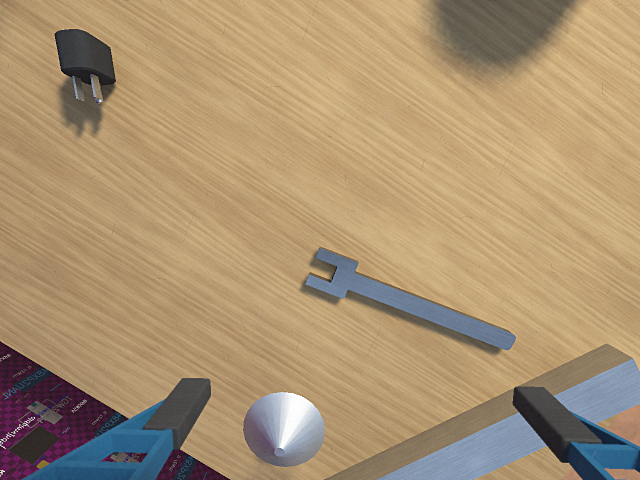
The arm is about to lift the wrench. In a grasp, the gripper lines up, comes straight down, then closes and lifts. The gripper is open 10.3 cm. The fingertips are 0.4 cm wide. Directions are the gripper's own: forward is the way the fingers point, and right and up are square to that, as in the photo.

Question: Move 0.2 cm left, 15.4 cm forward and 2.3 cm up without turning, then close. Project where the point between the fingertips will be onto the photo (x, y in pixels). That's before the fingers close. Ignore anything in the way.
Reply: [341, 249]

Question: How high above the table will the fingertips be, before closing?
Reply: 0.6 cm

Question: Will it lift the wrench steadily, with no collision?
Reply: No
